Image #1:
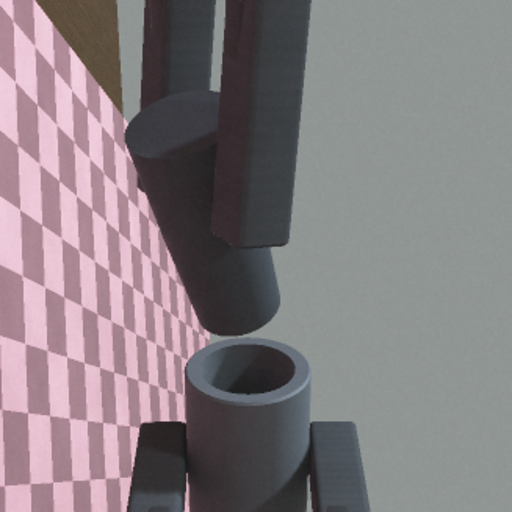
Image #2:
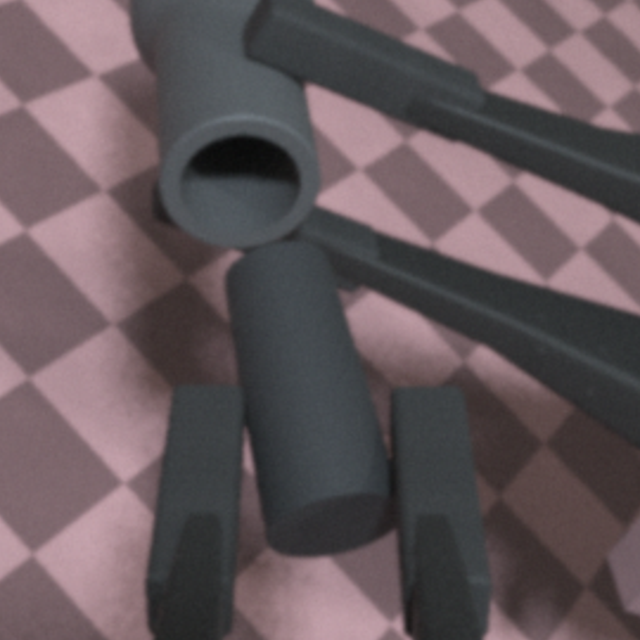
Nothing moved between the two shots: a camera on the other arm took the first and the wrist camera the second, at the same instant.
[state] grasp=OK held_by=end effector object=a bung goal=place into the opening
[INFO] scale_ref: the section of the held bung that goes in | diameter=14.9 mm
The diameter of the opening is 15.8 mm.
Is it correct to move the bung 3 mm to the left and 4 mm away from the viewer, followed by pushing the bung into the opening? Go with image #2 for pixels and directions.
Not yet. That move goes the wrong way. Swing the bung's rear end 5 degrees to the left and 18 degrees toward the viewer, pivoting on its tip. Move the bung 3 mm to the left and 4 mm toward the viewer. Then guide it straight in.
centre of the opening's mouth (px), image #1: (247, 368)
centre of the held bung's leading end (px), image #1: (238, 305)
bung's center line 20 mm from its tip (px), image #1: (207, 206)
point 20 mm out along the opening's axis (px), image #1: (247, 259)
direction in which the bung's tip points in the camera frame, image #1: [0.22, 0.73, 0.65]
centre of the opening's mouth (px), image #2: (240, 185)
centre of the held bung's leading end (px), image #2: (276, 273)
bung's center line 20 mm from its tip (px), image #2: (309, 414)
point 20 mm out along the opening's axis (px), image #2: (250, 281)
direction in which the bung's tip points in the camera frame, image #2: [-0.19, -0.79, 0.58]
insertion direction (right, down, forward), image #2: [-0.08, -0.58, 0.81]
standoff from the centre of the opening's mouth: 14 mm
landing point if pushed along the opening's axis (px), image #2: (267, 205)
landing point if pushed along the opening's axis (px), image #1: (239, 383)
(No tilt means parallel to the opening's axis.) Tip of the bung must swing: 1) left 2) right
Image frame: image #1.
1
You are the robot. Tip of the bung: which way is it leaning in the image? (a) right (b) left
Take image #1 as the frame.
a
